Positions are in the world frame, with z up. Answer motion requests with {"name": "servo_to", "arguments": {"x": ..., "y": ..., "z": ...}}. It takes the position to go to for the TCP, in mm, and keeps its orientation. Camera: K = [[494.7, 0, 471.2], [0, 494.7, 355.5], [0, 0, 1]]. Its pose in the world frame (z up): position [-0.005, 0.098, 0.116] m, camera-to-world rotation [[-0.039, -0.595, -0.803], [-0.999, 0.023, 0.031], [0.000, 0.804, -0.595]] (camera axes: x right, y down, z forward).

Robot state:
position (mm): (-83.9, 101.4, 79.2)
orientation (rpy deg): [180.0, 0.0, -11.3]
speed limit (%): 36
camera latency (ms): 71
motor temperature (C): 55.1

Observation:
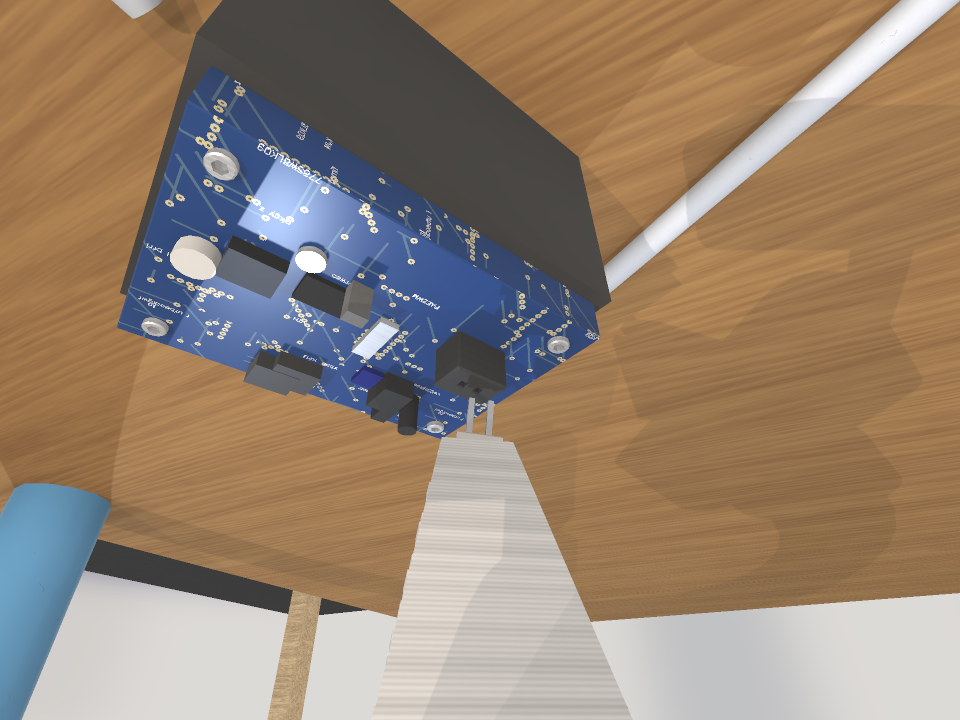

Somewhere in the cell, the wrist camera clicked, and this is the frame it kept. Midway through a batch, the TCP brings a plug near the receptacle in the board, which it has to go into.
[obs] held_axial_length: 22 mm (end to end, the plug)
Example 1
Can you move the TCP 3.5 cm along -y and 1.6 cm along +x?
{"name": "servo_to", "arguments": {"x": -67.9, "y": 66.4, "z": 79.2}}
